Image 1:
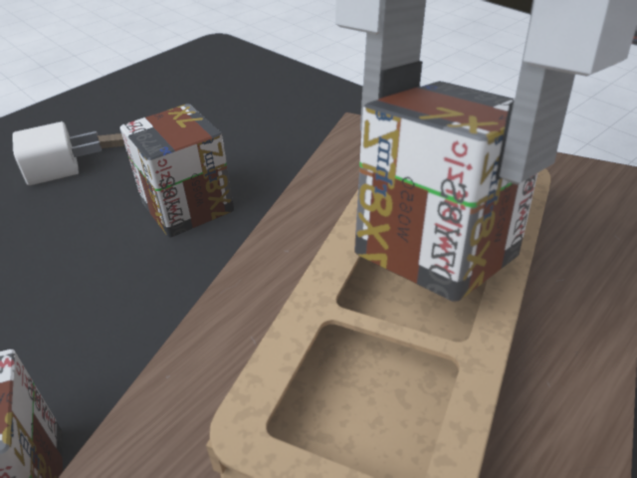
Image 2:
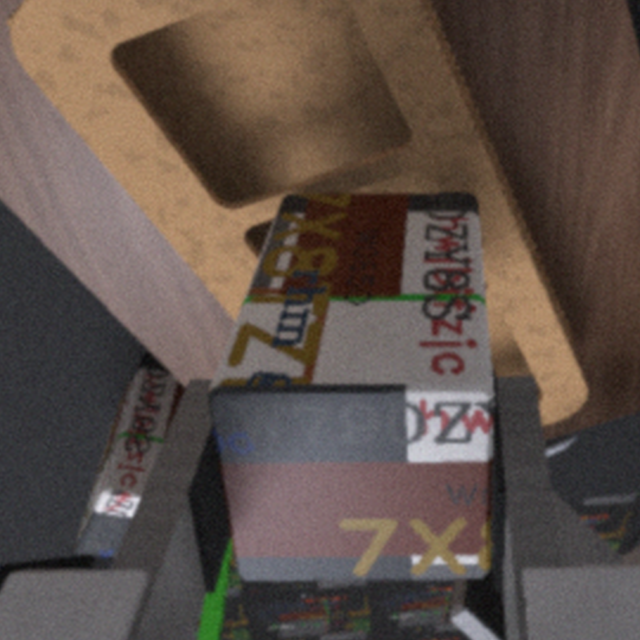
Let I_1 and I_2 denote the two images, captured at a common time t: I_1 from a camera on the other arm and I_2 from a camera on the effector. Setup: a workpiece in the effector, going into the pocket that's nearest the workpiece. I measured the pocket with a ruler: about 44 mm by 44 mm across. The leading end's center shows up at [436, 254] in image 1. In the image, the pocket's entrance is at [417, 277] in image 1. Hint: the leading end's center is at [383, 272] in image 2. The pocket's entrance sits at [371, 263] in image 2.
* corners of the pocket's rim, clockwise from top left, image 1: [377, 223], [496, 252], [466, 345], [331, 304]
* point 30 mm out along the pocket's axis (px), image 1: [424, 208]
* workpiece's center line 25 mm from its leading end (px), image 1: [446, 185]
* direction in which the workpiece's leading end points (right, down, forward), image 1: [-0.03, 0.87, 0.50]
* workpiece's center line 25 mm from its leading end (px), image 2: [372, 361]
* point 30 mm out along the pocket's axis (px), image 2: [373, 384]
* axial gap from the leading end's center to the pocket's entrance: 8.0 mm
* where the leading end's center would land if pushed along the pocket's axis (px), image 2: [382, 243]
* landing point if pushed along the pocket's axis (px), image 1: [434, 271]

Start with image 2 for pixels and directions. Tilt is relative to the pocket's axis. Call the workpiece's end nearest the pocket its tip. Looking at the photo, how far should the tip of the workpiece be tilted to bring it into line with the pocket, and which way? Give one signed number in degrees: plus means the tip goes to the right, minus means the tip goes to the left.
-6°

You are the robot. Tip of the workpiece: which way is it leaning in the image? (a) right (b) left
a

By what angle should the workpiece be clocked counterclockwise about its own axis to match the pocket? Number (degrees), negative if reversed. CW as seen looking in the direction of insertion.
20

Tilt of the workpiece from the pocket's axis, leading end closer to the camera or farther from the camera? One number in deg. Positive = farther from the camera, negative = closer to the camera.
11

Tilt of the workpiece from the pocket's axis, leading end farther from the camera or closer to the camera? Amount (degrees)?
11° farther

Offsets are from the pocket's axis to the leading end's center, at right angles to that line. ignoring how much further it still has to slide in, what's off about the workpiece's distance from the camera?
it's too close

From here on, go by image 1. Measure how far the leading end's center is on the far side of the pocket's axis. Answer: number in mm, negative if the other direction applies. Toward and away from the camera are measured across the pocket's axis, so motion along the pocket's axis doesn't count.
3.9

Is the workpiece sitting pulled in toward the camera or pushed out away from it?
Pushed out away from the camera, 3.9 mm.
